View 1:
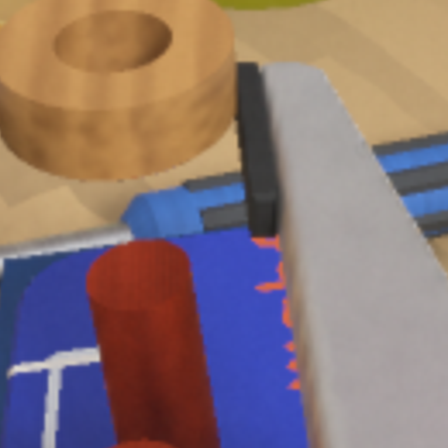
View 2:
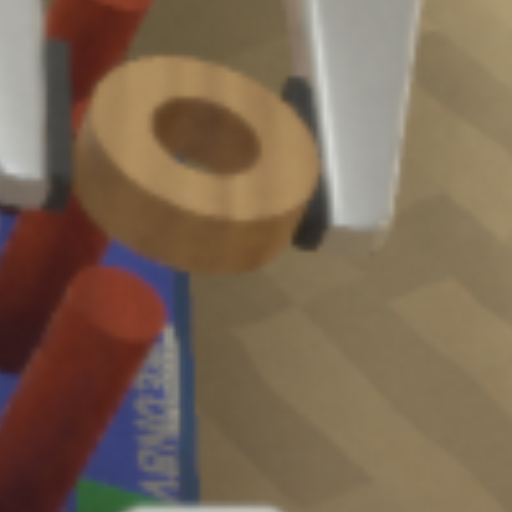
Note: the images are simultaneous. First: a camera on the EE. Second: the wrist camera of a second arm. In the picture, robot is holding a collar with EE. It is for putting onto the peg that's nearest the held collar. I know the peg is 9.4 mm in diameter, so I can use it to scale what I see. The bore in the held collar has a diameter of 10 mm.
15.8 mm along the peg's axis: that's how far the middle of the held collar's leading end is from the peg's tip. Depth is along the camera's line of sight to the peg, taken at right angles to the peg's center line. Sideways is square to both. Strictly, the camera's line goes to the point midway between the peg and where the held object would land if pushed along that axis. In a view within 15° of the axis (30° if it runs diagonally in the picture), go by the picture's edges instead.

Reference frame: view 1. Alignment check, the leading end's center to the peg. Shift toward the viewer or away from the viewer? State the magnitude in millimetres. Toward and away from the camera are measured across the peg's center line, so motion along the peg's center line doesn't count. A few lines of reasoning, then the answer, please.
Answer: View 1: leading end at (118, 110), peg at (138, 273)
View 2: leading end at (180, 194), peg at (119, 302)
Let g be the gap along the axis, d the offset away from view 1's camera, and s the offset to the right in view 1
s ≈ 0.8 mm
In view 1 it looks 13.5 mm out along the axis: 0.78 g + 0.63 d = 13.5
In view 2 it looks 10.9 mm out along the axis: 0.78 g - 0.56 d - 0.29 s = 10.9
Solving: g = 15.7 mm, d = 2.0 mm
So: toward, 2.0 mm
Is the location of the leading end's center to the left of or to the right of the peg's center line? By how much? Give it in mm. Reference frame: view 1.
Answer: right, 0.8 mm
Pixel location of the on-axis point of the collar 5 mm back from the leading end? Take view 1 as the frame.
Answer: (114, 60)
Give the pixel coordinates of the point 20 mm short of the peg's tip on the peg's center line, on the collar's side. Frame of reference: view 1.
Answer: (103, 83)
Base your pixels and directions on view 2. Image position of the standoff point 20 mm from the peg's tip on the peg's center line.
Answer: (204, 146)
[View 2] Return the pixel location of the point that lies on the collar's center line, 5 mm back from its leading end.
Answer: (198, 152)
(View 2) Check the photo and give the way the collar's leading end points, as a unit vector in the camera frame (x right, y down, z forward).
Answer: [-0.21, 0.73, 0.65]
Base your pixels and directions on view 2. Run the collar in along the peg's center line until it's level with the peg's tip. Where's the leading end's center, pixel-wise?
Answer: (113, 316)
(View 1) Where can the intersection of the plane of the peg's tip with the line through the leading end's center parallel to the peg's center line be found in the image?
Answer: (144, 257)
